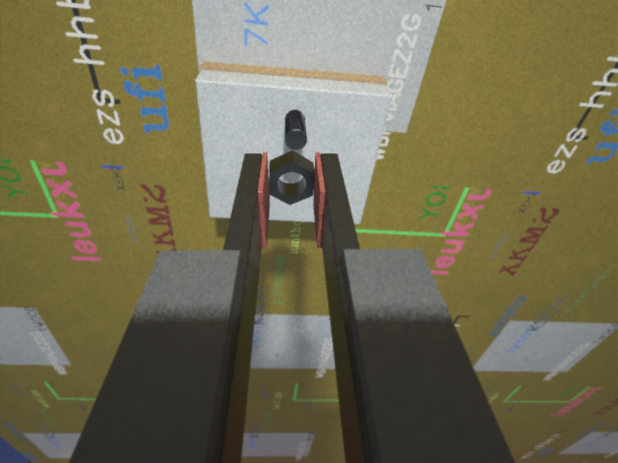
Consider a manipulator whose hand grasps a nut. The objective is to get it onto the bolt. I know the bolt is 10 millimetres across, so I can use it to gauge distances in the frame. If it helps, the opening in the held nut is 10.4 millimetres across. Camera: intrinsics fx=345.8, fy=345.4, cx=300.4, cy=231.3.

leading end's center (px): (290, 171)
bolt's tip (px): (296, 140)
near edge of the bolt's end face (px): (295, 129)
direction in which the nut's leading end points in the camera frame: [-0.06, -0.67, 0.74]
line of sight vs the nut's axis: 32°
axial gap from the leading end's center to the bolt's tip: 26.8 mm
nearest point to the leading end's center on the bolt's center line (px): (297, 171)
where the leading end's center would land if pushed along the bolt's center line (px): (290, 140)
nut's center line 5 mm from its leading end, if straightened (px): (291, 178)
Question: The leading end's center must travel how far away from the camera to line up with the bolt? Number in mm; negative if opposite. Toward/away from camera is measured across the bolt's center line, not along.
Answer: 0.1
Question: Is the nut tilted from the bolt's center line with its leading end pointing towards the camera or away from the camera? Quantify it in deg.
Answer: 2° towards
